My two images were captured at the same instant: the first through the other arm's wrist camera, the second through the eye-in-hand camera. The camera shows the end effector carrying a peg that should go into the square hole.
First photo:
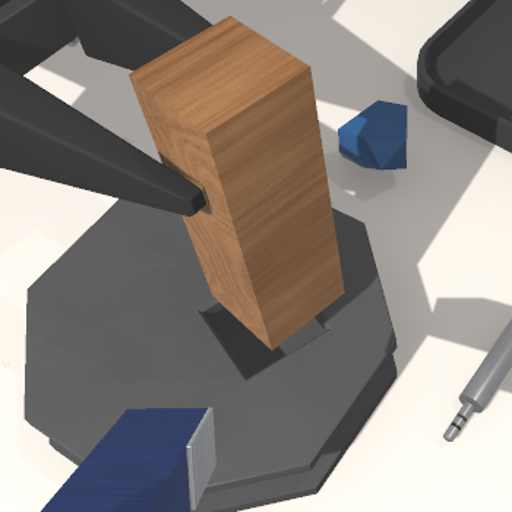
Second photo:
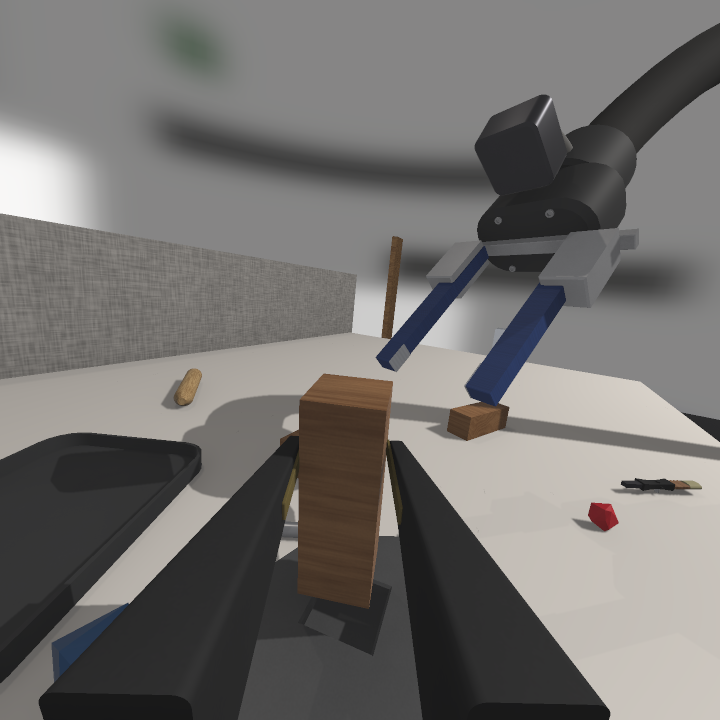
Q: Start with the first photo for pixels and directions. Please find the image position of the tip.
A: (278, 294)
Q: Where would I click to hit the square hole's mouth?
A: (263, 319)
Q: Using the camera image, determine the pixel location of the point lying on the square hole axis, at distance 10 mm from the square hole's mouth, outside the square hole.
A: (258, 301)
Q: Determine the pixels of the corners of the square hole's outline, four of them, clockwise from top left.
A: (201, 310), (279, 266), (327, 328), (247, 377)
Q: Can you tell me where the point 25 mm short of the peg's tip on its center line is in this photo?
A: (263, 238)
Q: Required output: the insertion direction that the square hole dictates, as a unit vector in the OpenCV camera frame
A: [0.04, 0.54, 0.84]
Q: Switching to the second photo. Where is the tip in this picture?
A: (340, 568)
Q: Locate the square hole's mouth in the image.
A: (348, 603)
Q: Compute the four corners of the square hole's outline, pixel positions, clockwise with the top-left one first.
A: (330, 565), (389, 587), (371, 652), (301, 621)
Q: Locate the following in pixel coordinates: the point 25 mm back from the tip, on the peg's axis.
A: (343, 519)
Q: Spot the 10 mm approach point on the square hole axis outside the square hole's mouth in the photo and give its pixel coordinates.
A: (350, 583)
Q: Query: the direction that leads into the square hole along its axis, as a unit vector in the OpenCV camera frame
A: [-0.09, 0.97, 0.21]
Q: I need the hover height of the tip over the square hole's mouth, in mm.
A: 12.3
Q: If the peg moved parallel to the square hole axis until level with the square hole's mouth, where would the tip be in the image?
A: (338, 593)
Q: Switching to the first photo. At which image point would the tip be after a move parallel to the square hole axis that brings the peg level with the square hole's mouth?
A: (283, 316)
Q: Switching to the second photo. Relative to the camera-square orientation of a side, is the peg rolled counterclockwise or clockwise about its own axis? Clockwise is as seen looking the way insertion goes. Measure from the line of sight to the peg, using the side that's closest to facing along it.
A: Clockwise
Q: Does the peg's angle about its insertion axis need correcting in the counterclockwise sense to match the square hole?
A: No.
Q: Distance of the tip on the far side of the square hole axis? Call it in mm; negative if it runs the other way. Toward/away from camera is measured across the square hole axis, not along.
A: 4.0
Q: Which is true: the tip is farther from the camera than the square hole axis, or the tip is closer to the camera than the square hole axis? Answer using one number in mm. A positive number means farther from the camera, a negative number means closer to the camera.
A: 4.0
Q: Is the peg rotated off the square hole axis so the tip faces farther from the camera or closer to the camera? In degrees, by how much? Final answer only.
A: 4 deg farther
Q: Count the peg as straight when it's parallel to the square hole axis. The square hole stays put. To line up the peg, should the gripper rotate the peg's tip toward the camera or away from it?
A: Rotate the tip 4° toward the camera.
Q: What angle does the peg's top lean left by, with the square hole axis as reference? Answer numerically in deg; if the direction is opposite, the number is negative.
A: 2
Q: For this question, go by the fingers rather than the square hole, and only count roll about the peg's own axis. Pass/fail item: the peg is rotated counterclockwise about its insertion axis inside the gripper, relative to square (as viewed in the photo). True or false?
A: False
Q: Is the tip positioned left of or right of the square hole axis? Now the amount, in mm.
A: 4.5 mm left
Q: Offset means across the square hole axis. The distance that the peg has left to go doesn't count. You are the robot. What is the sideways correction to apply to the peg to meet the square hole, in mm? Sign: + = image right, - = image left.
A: +4.5 mm
